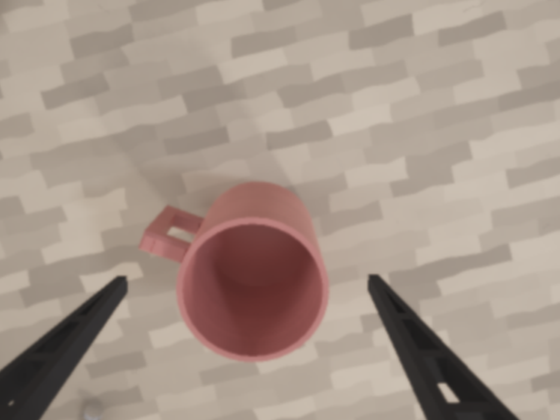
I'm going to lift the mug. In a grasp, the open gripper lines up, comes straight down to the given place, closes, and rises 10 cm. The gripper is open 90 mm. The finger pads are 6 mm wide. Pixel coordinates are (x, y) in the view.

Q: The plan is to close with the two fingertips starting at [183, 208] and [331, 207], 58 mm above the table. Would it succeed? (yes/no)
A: no
